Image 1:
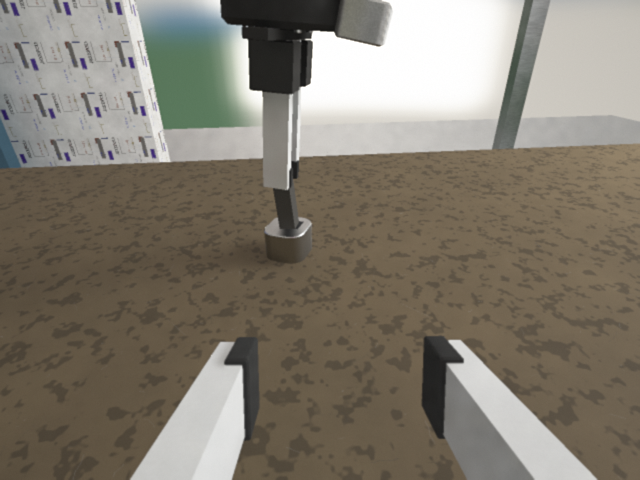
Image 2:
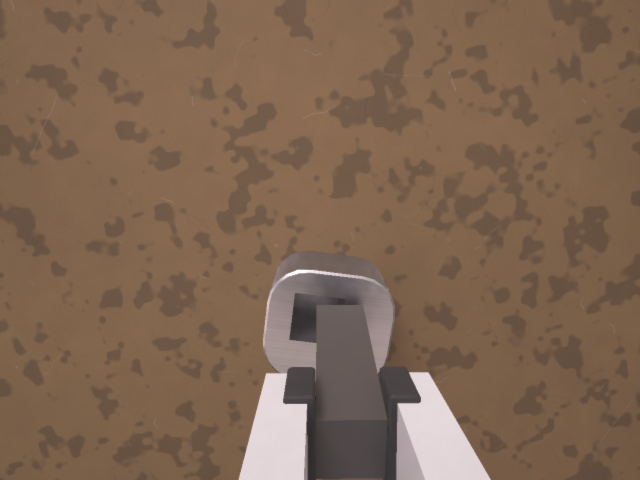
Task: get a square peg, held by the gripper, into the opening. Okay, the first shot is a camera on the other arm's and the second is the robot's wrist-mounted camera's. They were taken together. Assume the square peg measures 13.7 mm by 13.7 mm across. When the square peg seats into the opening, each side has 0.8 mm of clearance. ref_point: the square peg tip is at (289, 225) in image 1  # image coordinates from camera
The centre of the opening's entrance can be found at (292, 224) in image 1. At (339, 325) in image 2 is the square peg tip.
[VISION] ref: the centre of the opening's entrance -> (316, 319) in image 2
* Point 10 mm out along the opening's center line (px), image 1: (292, 213)
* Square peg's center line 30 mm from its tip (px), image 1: (284, 192)
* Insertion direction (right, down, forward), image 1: [0.01, 0.87, 0.49]
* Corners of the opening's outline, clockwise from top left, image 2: (295, 292), (345, 298), (338, 345), (289, 339)
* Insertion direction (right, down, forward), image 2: [0.00, -0.20, 0.98]
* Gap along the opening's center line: 0.2 cm
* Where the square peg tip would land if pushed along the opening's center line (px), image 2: (339, 323)
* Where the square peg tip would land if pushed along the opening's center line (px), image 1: (289, 227)
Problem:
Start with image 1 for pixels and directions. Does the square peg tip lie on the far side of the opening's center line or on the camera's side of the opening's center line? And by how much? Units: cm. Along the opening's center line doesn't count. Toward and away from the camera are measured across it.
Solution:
Camera's side, 0.6 cm
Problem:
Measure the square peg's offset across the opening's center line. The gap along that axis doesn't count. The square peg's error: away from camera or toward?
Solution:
Toward the camera.
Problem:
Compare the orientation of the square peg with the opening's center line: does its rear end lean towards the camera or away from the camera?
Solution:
Away
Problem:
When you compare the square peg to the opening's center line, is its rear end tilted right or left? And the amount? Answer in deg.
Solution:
Left, 5°
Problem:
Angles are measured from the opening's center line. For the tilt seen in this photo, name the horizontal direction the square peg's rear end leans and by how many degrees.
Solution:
Left, 5°
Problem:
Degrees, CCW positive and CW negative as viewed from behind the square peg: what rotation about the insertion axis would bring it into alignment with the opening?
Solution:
-8°
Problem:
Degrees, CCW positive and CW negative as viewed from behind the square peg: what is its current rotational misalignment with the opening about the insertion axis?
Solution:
8°
